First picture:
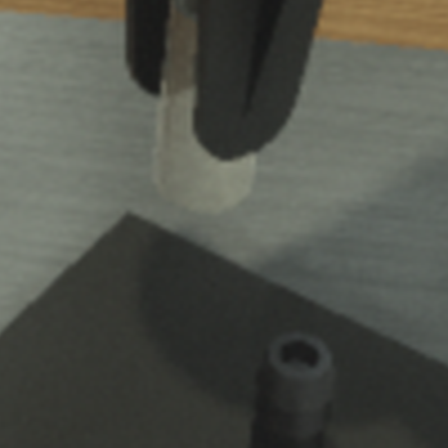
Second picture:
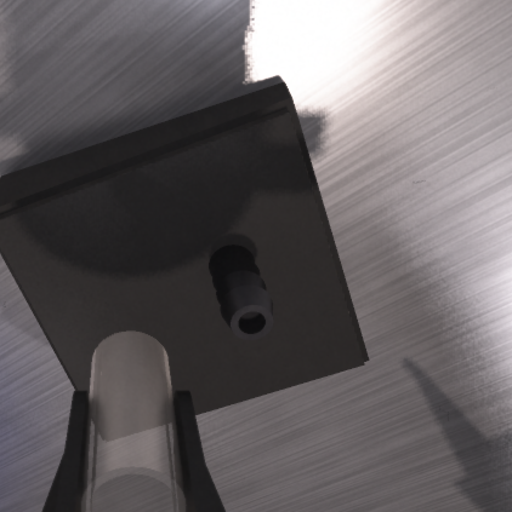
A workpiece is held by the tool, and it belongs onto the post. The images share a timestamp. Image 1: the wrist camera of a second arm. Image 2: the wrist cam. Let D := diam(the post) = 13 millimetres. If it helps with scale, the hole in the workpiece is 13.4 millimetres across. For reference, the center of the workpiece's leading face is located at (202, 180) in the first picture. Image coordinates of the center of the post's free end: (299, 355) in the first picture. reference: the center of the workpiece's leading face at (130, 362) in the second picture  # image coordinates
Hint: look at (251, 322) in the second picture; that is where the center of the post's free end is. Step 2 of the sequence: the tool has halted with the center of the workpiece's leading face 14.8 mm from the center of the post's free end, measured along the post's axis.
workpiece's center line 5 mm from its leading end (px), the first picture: (205, 156)
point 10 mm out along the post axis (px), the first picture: (306, 312)
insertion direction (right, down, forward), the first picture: [-0.20, 0.76, 0.62]
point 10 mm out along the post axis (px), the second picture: (261, 350)
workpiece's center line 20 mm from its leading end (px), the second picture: (131, 434)
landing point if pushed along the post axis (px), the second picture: (129, 320)
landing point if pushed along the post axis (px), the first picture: (197, 247)
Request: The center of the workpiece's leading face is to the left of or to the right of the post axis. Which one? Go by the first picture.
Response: left
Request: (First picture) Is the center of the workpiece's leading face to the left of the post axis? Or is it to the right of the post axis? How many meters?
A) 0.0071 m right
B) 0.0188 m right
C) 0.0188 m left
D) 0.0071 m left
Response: C
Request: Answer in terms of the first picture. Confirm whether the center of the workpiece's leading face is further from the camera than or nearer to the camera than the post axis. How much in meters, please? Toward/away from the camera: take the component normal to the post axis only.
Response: further, 0.0224 m
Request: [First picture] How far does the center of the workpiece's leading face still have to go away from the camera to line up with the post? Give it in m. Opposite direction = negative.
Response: -0.0224
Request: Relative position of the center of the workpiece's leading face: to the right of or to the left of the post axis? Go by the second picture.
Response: left
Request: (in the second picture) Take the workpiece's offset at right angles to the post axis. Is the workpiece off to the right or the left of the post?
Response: It's off to the left.
